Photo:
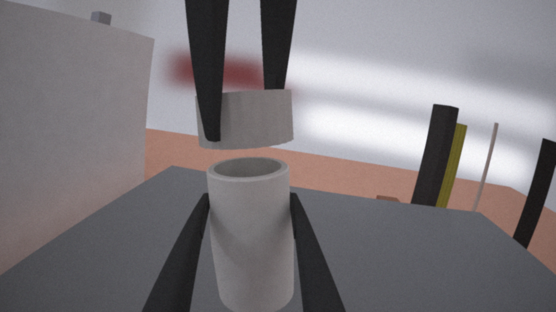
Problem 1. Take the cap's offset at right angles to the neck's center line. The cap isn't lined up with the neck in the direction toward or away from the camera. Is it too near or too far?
Too far
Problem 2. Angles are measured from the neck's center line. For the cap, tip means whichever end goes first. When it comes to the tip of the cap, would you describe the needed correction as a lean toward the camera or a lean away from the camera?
Away
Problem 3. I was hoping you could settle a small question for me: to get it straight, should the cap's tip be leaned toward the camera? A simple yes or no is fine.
No
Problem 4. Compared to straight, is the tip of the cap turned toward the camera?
Yes
